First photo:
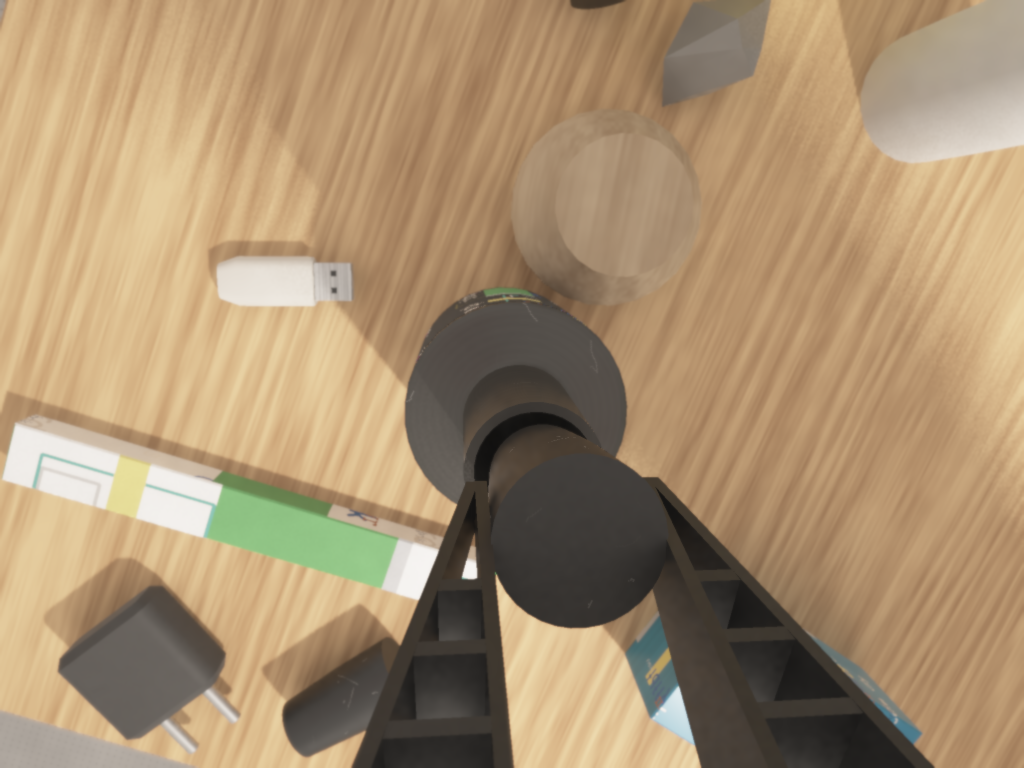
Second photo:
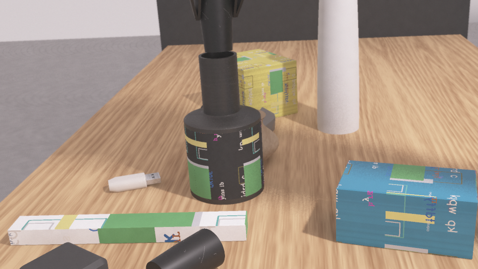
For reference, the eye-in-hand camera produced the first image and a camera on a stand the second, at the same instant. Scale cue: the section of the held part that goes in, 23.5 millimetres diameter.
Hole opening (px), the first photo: (534, 471)
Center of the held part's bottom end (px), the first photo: (541, 476)
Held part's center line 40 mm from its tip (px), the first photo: (578, 538)
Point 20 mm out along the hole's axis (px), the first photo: (546, 507)
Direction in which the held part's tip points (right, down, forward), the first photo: [-0.09, -0.09, 0.99]
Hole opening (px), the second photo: (217, 54)
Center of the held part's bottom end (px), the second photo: (218, 50)
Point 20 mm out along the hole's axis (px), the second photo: (215, 27)
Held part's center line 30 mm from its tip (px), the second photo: (215, 8)
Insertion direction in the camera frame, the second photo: [0.06, 0.94, 0.35]
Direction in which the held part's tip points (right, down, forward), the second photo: [0.07, 0.97, 0.25]
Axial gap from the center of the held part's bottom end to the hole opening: 0.0028 m
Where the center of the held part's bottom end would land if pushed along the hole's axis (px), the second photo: (219, 54)
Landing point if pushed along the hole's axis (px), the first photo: (540, 471)
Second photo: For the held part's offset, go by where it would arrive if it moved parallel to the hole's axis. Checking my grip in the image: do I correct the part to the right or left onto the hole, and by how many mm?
Left, 1.1 mm
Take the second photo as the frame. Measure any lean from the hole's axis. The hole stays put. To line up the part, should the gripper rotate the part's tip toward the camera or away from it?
Rotate the tip 6° away from the camera.
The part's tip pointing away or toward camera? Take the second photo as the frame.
toward
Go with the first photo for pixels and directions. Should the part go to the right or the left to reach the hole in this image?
The left
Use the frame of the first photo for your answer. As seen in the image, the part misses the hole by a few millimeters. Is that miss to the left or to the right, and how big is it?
To the right, 1.0 mm
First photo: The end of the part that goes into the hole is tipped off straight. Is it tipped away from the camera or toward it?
away
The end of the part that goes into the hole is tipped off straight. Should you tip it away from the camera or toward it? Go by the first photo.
toward
